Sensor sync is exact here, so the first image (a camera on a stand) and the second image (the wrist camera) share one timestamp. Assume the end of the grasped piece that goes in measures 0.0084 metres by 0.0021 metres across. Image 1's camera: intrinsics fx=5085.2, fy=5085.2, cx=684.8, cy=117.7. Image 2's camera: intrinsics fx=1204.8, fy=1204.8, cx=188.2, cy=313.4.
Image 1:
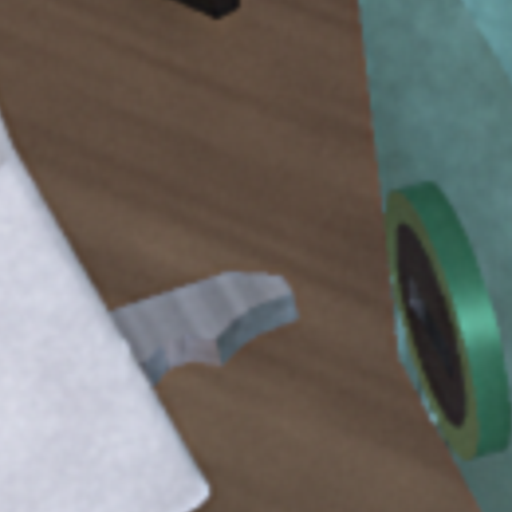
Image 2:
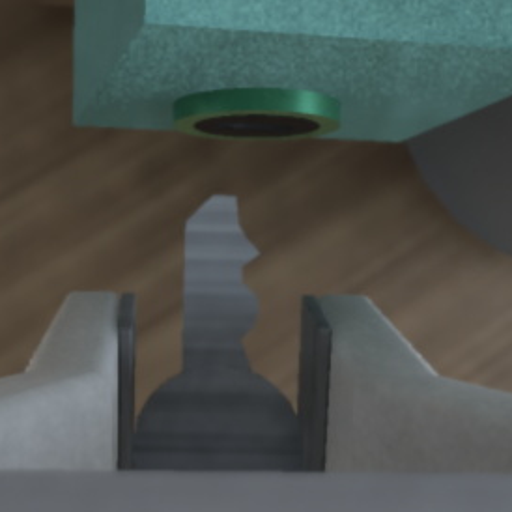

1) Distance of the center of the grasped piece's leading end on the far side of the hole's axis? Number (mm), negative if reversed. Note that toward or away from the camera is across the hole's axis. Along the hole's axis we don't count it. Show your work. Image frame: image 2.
Image 2: tip at (224, 196), hole at (256, 126)
Image 1: tip at (290, 297), hole at (430, 325)
Let g be the gap along the axis, d the offset away from image 2's camera, and s the offset to the right in image 2
s ≈ -3.6 mm
In image 2 it looks 7.7 mm out along the axis: 0.98 g + 0.18 d = 7.7
In image 1 it looks -4.4 mm across the axis (down is positive): 0.9 d + 0.43 s = -4.4
Solving: g = 8.4 mm, d = -3.2 mm
Final answer: -3.2
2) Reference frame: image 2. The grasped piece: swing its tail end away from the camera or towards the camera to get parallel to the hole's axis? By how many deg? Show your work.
If it were straight, the grasped piece would be seen about 83° from end-on
It's seen about 87° from end-on
Its tail end leans 87 - 83 = 4° away from the camera, so its tip points towards the camera
Final answer: Towards, 4 degrees
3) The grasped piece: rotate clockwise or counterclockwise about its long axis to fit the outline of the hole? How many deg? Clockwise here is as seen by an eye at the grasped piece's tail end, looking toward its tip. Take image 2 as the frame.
Clockwise, 11 degrees
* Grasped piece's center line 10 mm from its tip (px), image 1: (149, 344)
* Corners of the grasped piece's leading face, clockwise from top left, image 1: (281, 275), (291, 291), (298, 318), (288, 302)
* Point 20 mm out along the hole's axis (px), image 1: (146, 406)
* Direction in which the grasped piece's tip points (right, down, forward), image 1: [0.93, -0.31, 0.22]
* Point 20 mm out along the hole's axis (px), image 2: (254, 302)
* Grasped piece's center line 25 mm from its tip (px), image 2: (218, 420)
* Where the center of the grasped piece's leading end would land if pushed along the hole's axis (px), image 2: (224, 121)
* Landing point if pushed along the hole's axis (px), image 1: (407, 264)
